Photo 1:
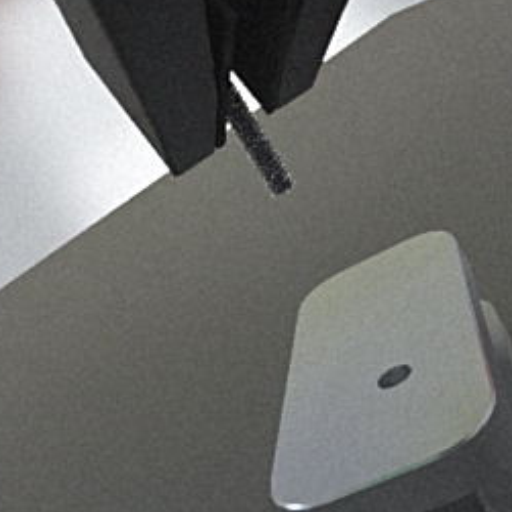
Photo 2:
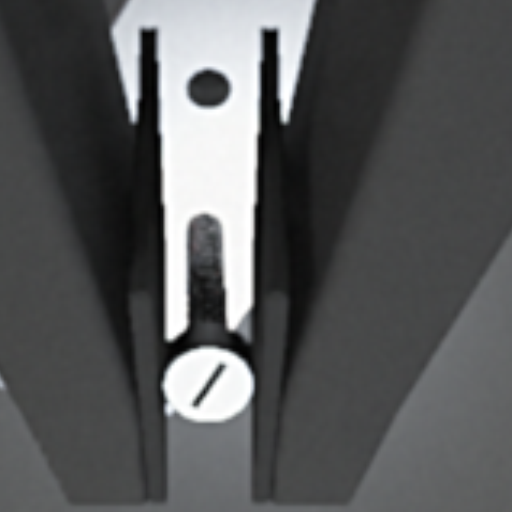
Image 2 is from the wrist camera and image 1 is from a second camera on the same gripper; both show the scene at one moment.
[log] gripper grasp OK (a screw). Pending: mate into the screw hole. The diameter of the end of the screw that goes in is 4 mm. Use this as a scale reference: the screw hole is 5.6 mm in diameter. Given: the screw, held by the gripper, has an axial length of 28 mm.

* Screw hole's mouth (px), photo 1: (394, 376)
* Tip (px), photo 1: (283, 190)
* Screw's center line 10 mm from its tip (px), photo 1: (247, 129)
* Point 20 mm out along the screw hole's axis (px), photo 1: (326, 264)
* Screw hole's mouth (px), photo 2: (208, 89)
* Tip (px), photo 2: (204, 228)
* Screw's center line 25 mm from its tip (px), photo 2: (208, 368)
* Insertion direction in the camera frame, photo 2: [0.00, -0.71, 0.70]
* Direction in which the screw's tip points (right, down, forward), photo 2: [-0.02, -0.69, 0.73]
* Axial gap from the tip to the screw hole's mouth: 32 mm
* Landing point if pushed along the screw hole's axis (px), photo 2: (205, 94)
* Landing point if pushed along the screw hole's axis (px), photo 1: (394, 374)
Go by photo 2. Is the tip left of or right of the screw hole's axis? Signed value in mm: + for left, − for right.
0
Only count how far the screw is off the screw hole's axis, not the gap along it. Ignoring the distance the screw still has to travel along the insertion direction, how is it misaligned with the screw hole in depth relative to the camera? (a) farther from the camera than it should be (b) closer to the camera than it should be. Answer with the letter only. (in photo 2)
a
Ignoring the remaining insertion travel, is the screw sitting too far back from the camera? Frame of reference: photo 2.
Yes.
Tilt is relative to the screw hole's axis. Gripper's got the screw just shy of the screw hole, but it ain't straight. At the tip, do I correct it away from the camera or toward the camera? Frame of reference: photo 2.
Toward
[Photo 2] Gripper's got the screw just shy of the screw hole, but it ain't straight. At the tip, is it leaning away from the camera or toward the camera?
Away
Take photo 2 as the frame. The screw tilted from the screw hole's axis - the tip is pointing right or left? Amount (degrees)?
Left, 0.9°
